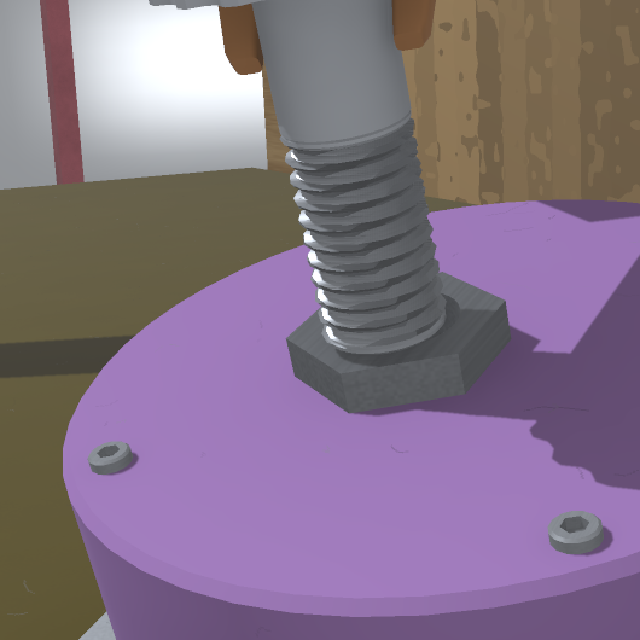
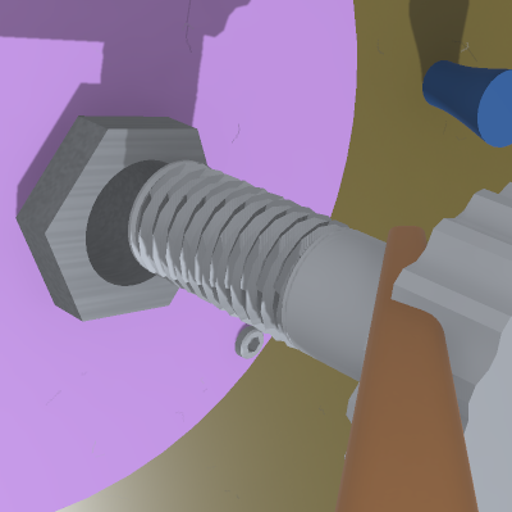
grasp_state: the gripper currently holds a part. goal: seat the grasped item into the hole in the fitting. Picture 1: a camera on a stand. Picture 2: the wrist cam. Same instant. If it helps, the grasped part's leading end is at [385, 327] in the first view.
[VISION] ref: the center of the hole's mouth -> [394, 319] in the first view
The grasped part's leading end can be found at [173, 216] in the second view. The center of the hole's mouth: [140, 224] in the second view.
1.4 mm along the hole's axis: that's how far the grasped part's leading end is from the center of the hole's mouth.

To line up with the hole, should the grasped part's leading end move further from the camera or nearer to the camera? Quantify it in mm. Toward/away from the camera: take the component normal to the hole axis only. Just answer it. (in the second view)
Nearer, 4.3 mm
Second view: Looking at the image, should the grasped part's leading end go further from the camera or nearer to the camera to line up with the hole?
Nearer
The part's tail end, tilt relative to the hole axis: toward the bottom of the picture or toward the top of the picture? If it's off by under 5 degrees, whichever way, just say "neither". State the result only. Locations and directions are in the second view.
neither
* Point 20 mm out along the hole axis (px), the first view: [372, 204]
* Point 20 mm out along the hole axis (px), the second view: [229, 267]
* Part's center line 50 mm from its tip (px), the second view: [417, 333]
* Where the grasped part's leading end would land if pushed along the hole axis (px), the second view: [167, 213]
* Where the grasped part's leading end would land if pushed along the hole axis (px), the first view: [387, 335]
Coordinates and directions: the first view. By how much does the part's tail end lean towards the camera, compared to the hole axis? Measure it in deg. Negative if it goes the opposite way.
0
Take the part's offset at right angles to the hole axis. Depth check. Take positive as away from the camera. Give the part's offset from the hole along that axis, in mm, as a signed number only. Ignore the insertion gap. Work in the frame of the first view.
-5.2
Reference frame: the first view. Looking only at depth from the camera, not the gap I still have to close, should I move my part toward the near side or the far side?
Toward the far side.
